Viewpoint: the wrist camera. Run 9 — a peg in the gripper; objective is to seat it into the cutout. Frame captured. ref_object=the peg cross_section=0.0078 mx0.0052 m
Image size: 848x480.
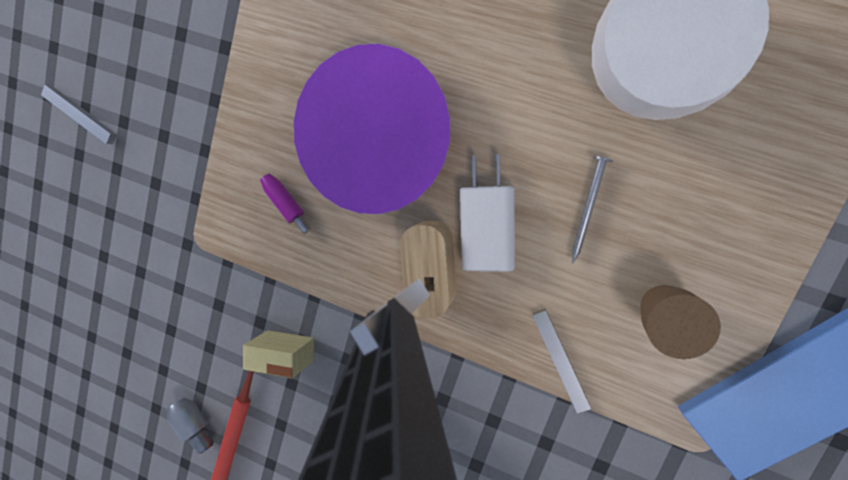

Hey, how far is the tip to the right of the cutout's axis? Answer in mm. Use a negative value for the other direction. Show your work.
Tip at [419, 289], cutout at [429, 284]
Gap along the axis ≈ 56.7 mm
Pushed straight in, it lands at [446, 262]
Its miss has a component of 17.3 px right
Scale that way ≈ 1.85 px/mm
Offset = 17.3 / 1.85 = 9.4 mm
=> 9.4
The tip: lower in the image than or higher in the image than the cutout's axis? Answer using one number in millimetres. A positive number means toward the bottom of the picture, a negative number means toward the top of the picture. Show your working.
Tip at [419, 289], cutout at [429, 284]
Gap along the axis ≈ 56.7 mm
Pushed straight in, it lands at [446, 262]
Its miss has a component of 22.7 px toward the top of the picture
Scale that way ≈ 1.85 px/mm
Offset = 22.7 / 1.85 = 12.3 mm
=> -12.3
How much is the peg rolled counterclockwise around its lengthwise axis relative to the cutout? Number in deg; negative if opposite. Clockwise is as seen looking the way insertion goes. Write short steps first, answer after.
Across its tip, its midline runs from [414, 281] to [424, 298]
Matched to the cutout, that would run from [418, 280] to [420, 299]
So it's rolled about 29° counterclockwise
=> 29
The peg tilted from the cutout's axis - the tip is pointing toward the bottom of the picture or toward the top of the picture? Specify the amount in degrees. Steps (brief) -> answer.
Tip at [419, 289]
50 mm back along its center line: [376, 327]
If it were straight, that would be at [378, 332]
The difference has a component of 4.0 px toward the top of the picture
At about 3.19 px/mm, that's 4.0 / 3.19 = 1.3 mm
Its tail end leans asin(1.3 / 50) = 1° that way, so its tip points toward the bottom of the picture
=> 1° down
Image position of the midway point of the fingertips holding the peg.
[390, 314]
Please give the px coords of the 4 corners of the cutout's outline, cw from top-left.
[423, 276], [433, 276], [434, 291], [425, 291]
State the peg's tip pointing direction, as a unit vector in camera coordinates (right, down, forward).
[0.25, -0.12, 0.96]
